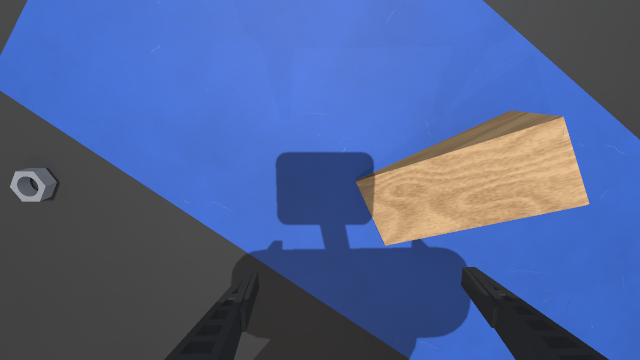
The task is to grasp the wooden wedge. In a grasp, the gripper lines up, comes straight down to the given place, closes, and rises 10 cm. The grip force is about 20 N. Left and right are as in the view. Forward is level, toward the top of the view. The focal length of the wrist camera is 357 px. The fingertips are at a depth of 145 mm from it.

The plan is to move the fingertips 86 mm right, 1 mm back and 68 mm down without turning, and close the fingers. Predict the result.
It slips out of the fingers as they lift.
